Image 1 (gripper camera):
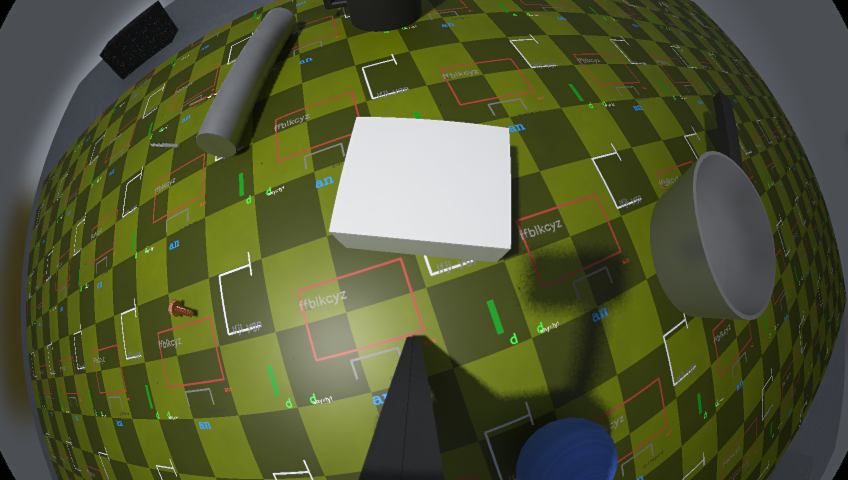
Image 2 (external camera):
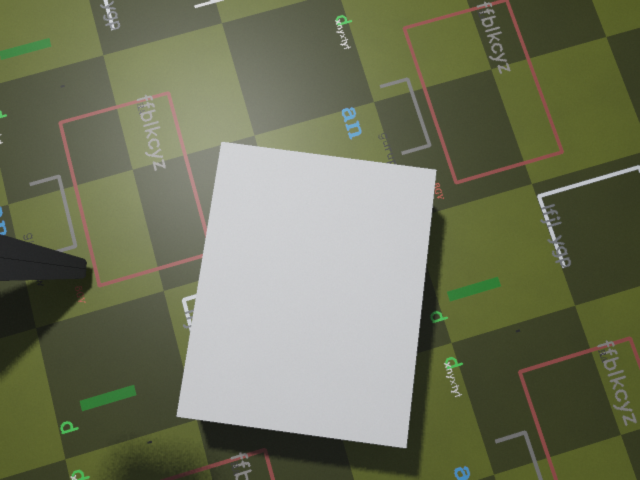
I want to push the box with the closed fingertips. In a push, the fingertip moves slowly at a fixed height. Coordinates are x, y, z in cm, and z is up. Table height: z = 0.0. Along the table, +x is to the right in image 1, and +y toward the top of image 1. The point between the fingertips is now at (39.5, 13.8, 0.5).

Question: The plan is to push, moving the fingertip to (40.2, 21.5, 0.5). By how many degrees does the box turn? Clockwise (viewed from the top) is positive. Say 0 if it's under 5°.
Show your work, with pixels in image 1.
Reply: The push goes from (413, 340) to (425, 224).
In image 1, it goes mostly up.
The center of mass is at (426, 186). Projected to the push's height, it's at (426, 195).
The push's line passes through the center of mass.
Pushing up, through the center of mass, slides it with almost no turn.
Answer: 0
